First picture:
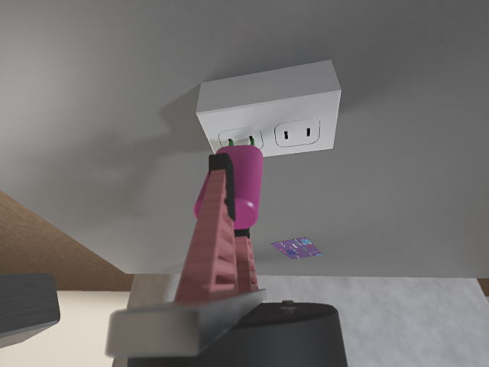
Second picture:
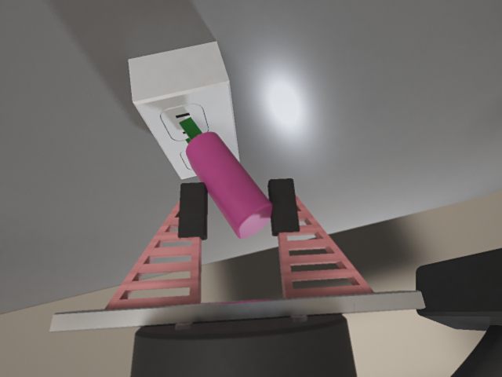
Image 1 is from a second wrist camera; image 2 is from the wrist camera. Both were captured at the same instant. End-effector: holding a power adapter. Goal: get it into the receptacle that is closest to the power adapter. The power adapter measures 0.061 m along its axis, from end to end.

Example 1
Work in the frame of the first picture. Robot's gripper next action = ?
Tilt the power adapter's rear end 6° to the right and 18° away from the viewer, pivoting on its leading end. Twist it 2° anticlockwise, as seen from its rear end. Shift the power adapter 1 mm to the left. Then slide it straight in.

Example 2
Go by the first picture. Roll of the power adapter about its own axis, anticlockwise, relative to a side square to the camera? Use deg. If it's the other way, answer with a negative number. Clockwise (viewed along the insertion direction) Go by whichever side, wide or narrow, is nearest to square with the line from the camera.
21
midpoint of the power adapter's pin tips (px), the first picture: [242, 143]
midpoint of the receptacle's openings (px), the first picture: [241, 141]
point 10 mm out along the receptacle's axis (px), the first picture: [240, 153]
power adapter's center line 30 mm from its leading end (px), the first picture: [235, 172]
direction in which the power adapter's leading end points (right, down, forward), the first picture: [0.11, -0.61, 0.78]
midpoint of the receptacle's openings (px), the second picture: [186, 123]
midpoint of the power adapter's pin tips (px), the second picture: [187, 129]
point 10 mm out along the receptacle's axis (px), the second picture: [189, 139]
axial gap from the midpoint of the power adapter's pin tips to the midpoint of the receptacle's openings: 2 mm
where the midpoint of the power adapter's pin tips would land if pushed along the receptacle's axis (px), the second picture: [187, 125]
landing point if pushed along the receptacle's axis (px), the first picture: [242, 140]
